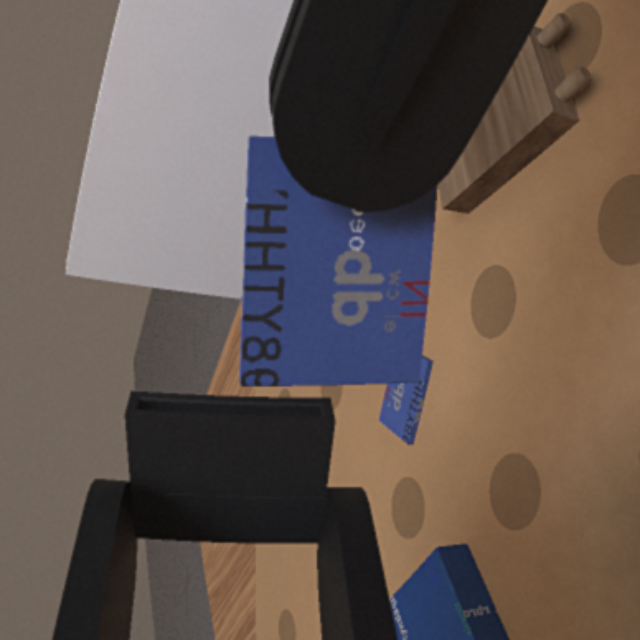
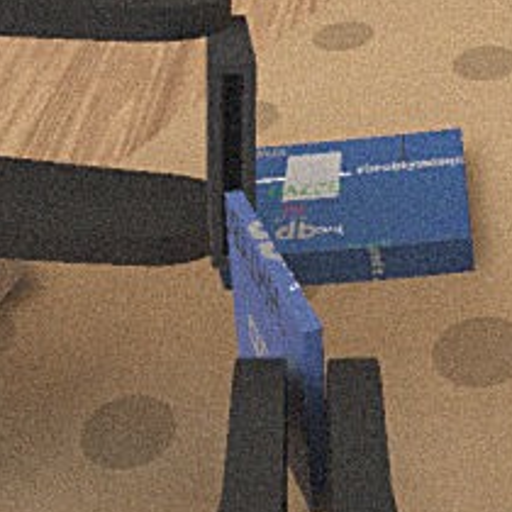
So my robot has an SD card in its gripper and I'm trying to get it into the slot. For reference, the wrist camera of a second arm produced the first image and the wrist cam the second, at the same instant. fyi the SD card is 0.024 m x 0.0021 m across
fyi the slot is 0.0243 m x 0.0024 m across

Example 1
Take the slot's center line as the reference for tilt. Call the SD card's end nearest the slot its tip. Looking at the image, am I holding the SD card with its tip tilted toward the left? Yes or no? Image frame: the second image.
Yes
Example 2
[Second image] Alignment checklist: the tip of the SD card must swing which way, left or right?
right
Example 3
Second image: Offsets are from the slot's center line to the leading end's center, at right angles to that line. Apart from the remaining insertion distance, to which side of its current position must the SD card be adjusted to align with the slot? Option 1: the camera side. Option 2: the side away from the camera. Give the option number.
1
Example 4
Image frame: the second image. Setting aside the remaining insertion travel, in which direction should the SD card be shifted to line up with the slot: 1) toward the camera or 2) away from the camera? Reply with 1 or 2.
1
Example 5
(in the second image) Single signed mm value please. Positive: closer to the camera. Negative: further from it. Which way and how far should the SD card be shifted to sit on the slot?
13.1
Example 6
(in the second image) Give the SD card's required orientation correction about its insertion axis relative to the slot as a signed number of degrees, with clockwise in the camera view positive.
4°
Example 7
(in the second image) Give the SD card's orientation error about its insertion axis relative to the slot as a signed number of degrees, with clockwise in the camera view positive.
-4°
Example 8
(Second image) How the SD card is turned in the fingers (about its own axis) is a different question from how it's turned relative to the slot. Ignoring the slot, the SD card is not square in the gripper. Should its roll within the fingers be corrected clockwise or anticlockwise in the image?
Clockwise
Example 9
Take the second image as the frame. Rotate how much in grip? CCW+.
-3°
